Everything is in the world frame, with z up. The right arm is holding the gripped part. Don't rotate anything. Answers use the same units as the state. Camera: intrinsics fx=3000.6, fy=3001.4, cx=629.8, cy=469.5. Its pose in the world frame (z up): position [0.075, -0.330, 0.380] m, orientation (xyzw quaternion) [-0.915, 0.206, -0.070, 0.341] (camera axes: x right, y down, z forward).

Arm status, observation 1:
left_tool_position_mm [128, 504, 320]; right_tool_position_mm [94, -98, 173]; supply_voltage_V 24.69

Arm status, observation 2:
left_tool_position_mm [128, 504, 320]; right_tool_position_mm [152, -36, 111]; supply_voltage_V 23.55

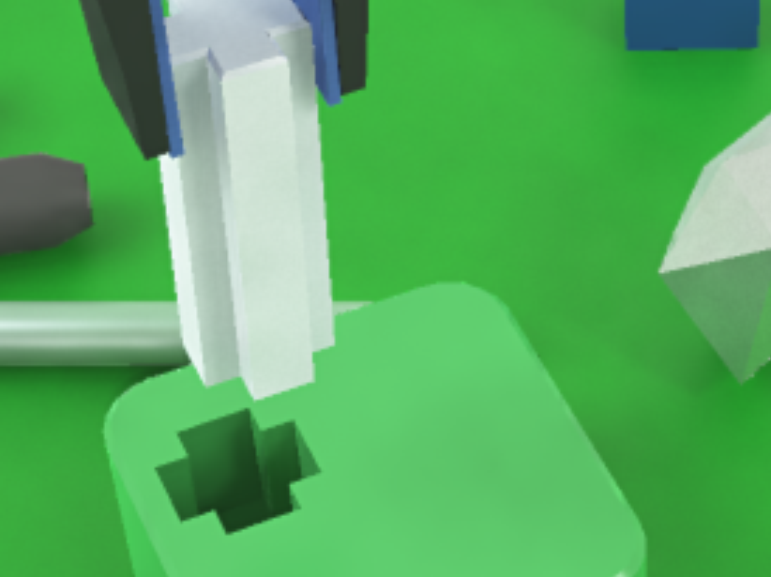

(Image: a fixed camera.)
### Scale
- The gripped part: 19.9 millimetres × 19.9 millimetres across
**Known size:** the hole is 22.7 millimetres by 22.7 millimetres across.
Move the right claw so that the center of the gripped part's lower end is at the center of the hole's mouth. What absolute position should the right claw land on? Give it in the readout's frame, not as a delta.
[147, -33, 84]

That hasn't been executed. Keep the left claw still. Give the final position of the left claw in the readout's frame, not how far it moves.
[128, 504, 320]
